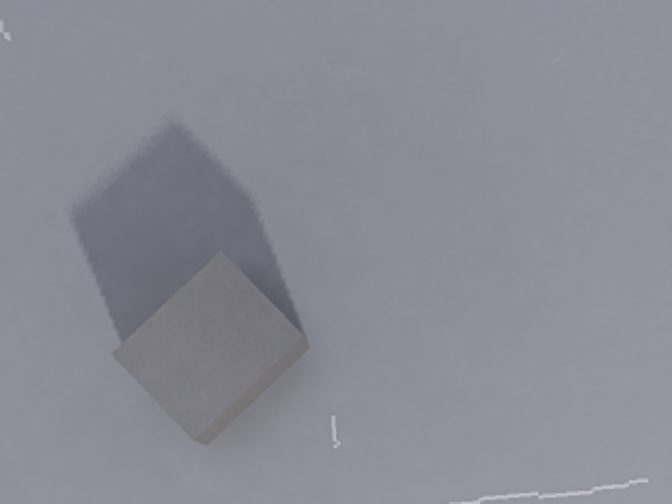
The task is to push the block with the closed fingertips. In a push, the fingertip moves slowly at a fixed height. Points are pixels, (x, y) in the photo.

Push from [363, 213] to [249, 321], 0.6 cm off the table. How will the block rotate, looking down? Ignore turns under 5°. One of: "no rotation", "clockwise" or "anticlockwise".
no rotation
